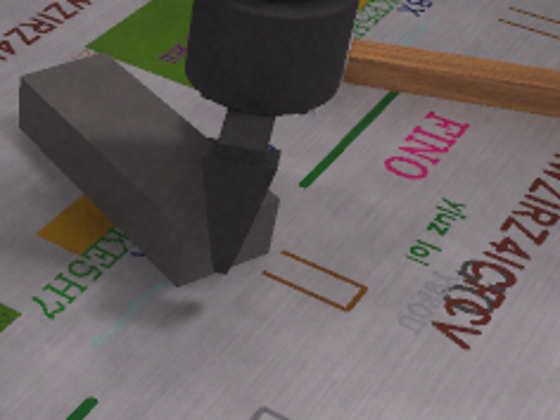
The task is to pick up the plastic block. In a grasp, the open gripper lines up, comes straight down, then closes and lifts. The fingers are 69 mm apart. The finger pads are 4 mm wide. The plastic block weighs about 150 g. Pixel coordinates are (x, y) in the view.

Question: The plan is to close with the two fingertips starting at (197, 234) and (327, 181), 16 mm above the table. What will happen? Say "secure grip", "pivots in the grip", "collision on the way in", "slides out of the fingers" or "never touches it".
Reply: collision on the way in
